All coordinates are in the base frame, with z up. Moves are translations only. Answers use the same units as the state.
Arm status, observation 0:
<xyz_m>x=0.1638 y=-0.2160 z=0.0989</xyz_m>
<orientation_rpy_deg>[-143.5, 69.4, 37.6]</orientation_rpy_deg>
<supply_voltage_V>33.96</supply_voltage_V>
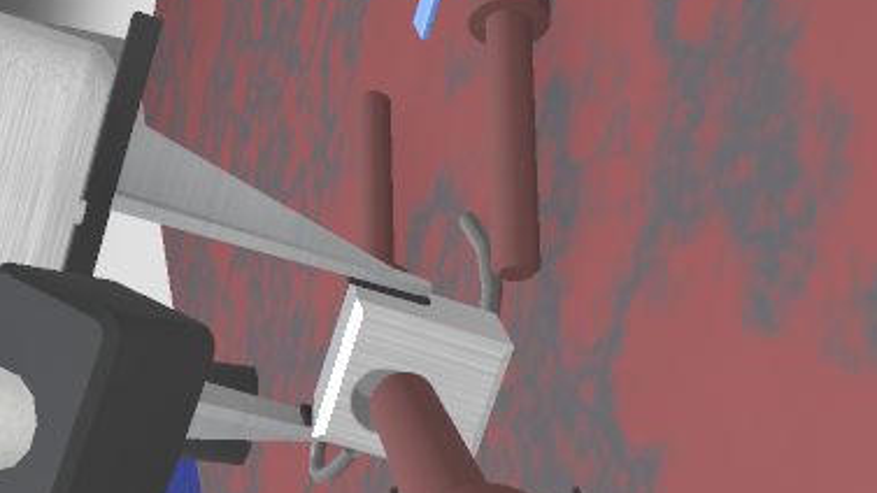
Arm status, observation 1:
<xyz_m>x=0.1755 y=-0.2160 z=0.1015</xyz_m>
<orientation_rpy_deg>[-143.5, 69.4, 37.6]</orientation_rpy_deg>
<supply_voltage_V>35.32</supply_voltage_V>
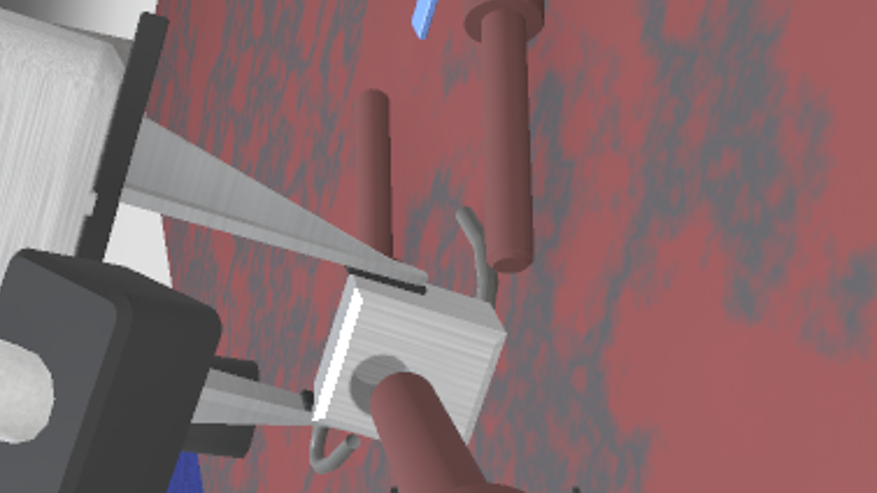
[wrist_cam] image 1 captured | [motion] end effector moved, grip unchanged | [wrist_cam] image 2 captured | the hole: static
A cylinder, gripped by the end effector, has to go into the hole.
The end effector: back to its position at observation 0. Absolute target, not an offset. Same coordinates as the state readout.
x=0.1638 y=-0.2160 z=0.0989
